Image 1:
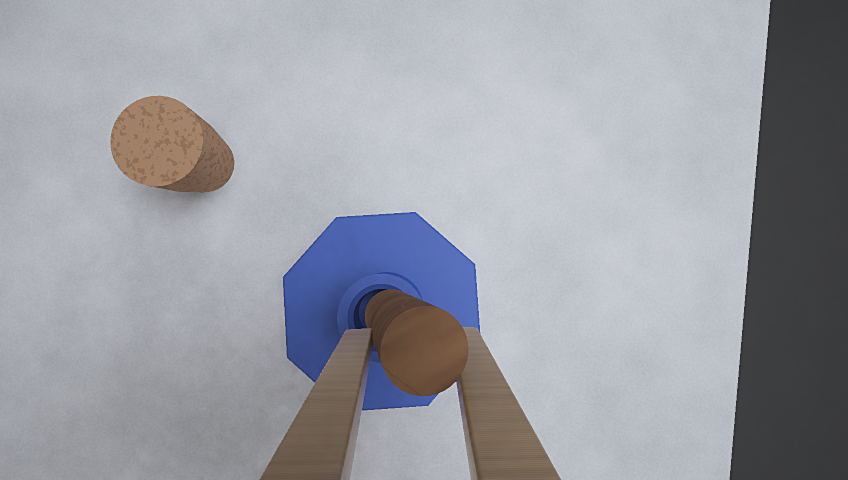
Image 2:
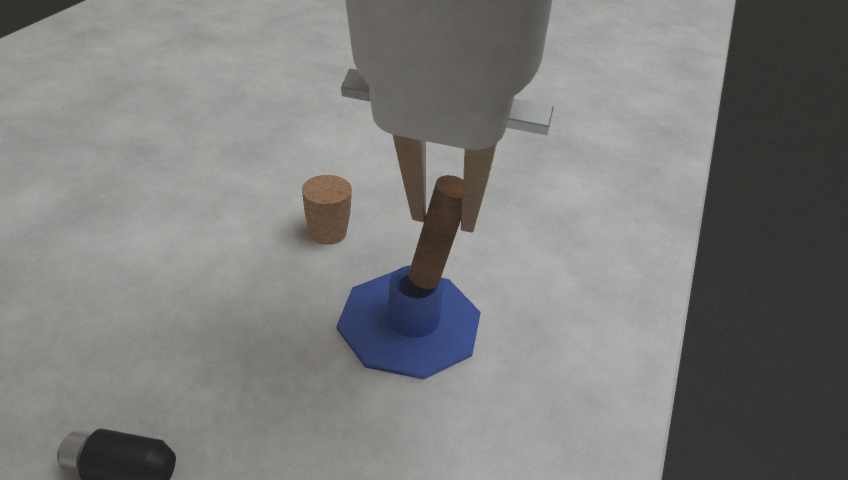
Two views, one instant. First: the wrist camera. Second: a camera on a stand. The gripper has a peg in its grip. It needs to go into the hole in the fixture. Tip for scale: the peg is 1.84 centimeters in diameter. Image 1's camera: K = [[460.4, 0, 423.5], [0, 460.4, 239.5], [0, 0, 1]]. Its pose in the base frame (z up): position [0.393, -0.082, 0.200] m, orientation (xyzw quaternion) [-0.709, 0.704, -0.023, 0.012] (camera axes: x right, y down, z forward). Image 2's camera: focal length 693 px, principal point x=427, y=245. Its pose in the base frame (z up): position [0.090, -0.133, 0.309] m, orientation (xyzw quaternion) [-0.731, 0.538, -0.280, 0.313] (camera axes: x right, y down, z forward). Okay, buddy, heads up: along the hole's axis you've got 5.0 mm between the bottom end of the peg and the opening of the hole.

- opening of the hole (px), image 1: x=381, y=317
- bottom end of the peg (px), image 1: x=391, y=315
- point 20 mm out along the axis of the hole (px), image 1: x=376, y=325
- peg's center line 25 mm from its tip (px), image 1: x=400, y=324
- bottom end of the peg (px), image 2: x=424, y=277
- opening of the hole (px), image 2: x=416, y=283
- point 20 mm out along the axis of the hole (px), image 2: x=418, y=257
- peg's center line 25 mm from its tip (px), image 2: x=434, y=245
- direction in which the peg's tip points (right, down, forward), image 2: [-0.23, 0.72, 0.66]
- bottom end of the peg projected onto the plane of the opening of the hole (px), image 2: x=423, y=283
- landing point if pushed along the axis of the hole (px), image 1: x=392, y=314
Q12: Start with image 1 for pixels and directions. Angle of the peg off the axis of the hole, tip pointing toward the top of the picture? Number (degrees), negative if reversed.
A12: 0
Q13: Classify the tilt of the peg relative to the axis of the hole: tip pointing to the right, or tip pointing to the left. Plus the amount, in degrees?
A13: 9° left
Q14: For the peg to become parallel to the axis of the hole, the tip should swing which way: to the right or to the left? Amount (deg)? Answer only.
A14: 9° right
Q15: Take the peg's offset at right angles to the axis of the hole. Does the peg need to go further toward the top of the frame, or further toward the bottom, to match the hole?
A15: Further toward the bottom
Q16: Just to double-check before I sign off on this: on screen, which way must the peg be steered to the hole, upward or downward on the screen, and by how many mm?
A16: Downward, 1 mm
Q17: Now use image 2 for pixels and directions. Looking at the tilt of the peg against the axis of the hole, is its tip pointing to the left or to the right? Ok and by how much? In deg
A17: 9° left
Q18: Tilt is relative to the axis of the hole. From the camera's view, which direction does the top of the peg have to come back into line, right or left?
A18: Left
